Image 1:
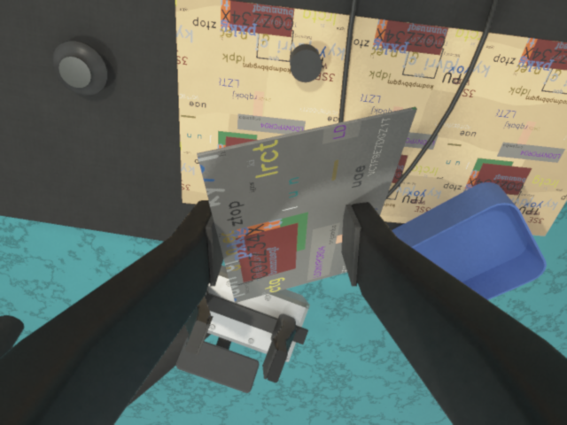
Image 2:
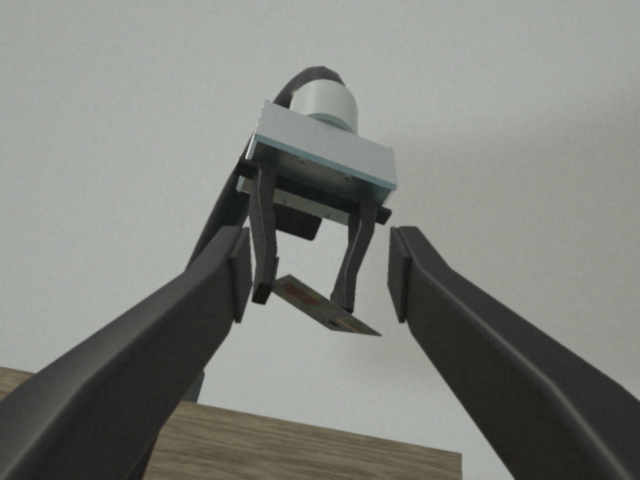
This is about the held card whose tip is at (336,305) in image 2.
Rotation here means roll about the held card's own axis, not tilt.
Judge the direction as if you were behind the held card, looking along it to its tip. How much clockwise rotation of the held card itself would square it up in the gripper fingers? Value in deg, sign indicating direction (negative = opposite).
17

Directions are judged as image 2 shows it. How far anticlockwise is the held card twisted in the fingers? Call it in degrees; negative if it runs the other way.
-17

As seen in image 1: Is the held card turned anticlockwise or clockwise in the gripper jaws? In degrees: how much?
17° anticlockwise

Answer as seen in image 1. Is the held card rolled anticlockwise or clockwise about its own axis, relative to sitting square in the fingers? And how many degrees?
17° anticlockwise
